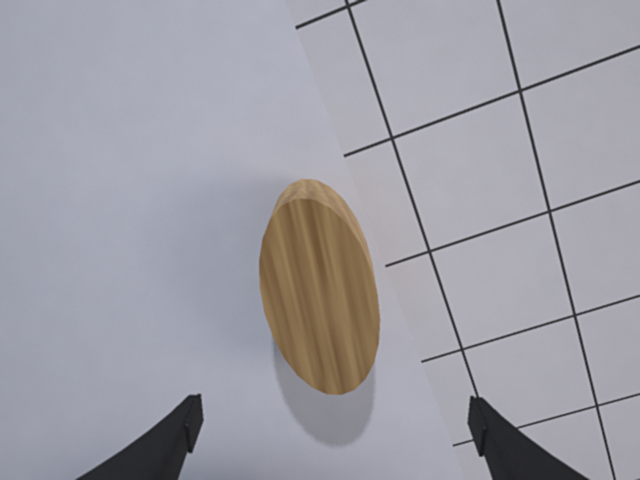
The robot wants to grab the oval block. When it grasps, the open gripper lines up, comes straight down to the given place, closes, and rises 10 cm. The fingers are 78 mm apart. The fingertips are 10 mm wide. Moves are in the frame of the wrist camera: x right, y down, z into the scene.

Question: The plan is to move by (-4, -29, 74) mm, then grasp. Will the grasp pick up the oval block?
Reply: Yes
